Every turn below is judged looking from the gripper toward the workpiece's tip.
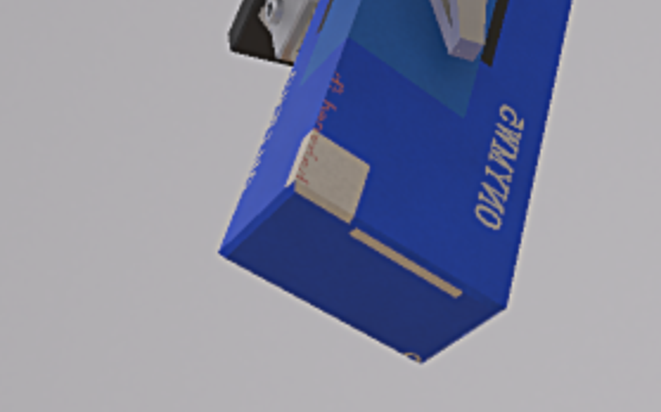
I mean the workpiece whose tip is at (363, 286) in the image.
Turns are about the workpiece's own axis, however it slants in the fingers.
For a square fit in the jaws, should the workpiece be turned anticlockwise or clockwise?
clockwise
